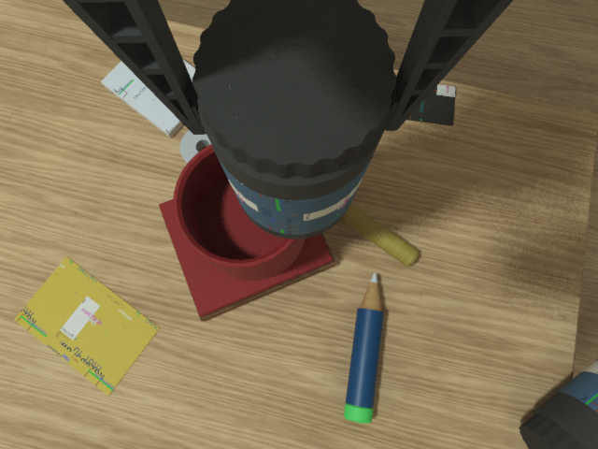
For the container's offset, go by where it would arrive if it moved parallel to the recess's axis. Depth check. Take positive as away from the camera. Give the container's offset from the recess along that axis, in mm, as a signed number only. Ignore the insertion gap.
+2.1
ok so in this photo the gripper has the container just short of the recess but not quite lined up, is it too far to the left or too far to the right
too far to the right
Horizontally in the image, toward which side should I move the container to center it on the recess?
The left.
